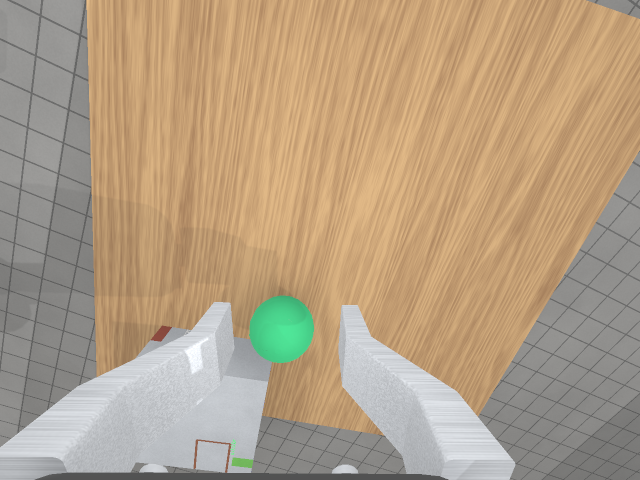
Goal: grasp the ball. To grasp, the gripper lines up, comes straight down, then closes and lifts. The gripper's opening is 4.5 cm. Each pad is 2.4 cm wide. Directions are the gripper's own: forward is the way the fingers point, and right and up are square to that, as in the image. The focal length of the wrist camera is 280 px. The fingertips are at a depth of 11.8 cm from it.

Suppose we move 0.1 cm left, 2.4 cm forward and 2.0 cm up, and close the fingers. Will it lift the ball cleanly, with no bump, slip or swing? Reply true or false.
false

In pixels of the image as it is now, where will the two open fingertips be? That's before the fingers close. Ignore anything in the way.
(241, 260) and (336, 262)
